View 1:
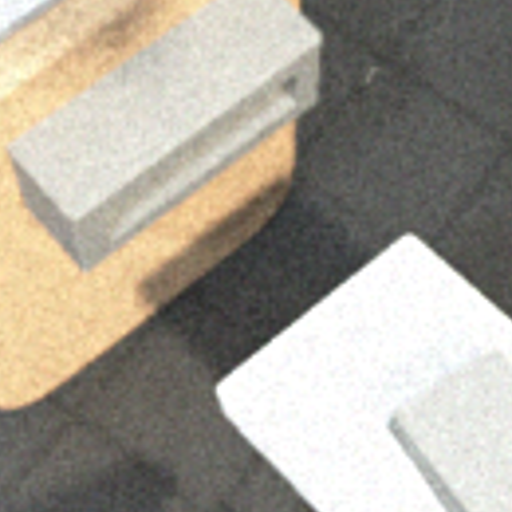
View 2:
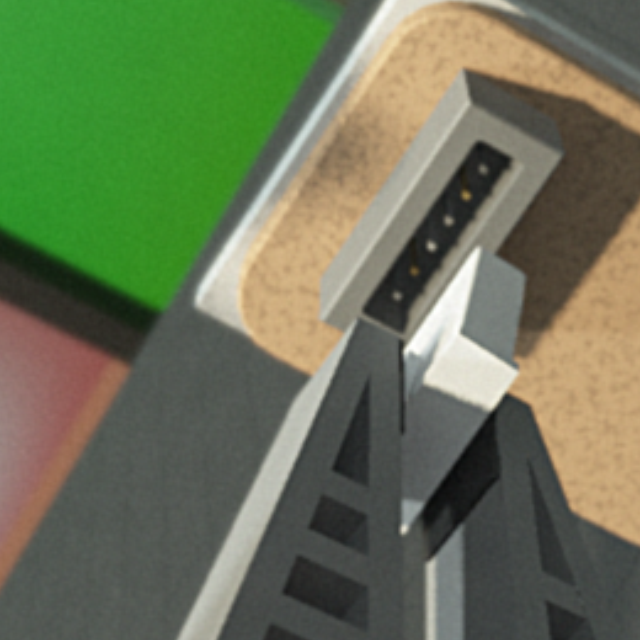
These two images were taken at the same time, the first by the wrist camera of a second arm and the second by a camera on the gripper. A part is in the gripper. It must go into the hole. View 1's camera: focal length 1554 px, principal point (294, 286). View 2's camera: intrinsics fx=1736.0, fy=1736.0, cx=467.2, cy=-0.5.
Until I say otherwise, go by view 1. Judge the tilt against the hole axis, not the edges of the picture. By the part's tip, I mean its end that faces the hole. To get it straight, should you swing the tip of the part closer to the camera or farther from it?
closer

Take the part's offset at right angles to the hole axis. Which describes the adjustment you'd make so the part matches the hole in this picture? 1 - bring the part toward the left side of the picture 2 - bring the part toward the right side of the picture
2
